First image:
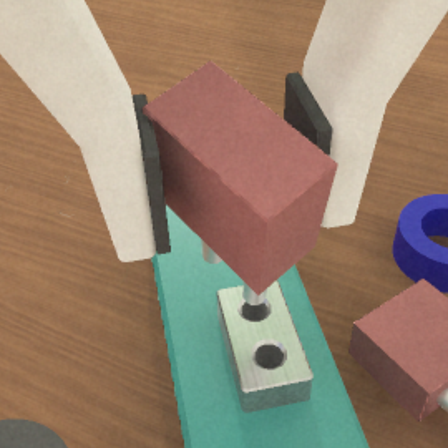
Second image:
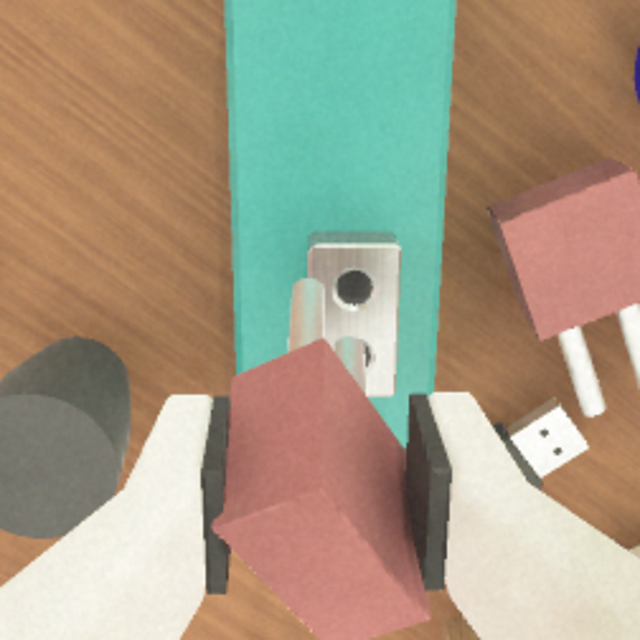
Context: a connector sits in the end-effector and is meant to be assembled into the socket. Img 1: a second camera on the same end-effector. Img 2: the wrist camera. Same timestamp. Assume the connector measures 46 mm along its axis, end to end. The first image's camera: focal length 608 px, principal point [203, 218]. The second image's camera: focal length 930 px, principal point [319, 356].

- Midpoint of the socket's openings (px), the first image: [261, 330]
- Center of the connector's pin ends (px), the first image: [233, 273]
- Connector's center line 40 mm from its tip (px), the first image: [236, 159]
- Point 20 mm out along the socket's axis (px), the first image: [262, 266]
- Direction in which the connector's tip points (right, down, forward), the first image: [0.03, 0.49, 0.87]
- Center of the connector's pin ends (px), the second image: [329, 320]
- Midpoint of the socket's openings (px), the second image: [353, 324]
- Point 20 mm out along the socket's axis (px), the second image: [362, 372]
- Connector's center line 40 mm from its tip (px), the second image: [326, 534]
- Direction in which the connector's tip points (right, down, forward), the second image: [0.02, -0.63, 0.77]
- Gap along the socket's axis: 13 mm
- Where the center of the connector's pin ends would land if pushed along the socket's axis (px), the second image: [326, 292]
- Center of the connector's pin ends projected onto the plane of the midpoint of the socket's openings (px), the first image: [234, 314]
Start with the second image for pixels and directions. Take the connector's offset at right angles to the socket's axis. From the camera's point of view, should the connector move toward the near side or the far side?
Toward the far side.
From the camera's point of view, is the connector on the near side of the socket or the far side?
The near side.
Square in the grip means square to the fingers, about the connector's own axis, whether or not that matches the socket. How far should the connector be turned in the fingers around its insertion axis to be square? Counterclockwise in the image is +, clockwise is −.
-31°
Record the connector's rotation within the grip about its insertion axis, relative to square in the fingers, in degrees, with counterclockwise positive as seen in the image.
+31°
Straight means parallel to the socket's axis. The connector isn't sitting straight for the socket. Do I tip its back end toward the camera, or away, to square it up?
Toward
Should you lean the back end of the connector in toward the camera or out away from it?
toward
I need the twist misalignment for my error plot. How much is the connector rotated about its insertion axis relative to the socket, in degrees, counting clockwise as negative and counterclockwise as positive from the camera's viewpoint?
30°
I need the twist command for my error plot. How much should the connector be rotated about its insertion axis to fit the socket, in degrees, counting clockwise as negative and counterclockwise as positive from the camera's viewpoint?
-30°
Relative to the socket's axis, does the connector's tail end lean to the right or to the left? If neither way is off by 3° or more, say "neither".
Left
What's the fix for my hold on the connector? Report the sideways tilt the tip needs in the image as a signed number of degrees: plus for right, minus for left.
-5°
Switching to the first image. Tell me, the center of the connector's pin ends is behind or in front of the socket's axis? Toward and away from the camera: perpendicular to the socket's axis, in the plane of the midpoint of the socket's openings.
Behind
